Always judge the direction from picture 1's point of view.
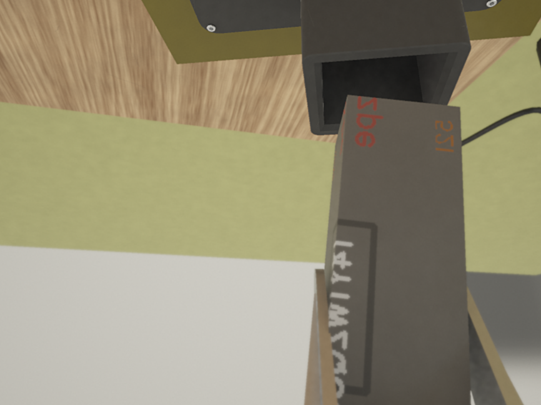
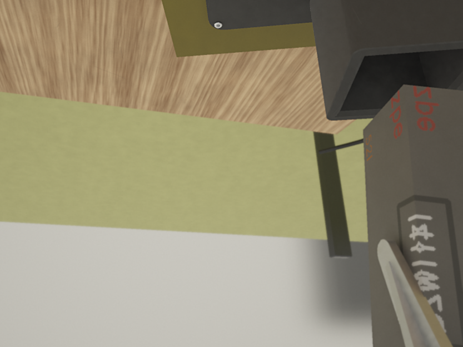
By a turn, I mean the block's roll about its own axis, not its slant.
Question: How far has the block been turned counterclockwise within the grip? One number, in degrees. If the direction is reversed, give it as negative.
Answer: 0
